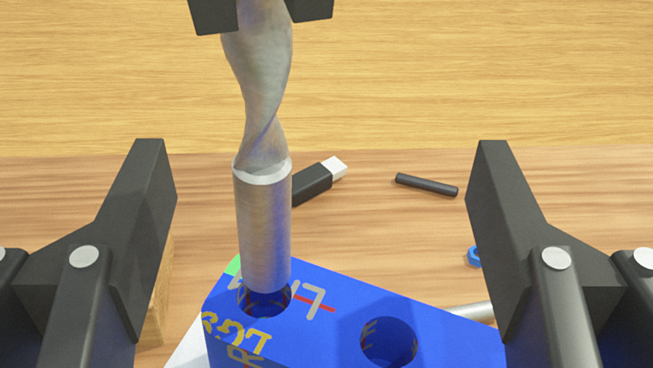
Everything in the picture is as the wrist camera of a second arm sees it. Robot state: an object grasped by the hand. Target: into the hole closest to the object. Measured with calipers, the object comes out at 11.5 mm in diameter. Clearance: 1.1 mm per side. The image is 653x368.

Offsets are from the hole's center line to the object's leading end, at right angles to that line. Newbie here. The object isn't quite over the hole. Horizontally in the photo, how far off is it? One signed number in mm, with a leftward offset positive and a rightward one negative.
-0.7 mm
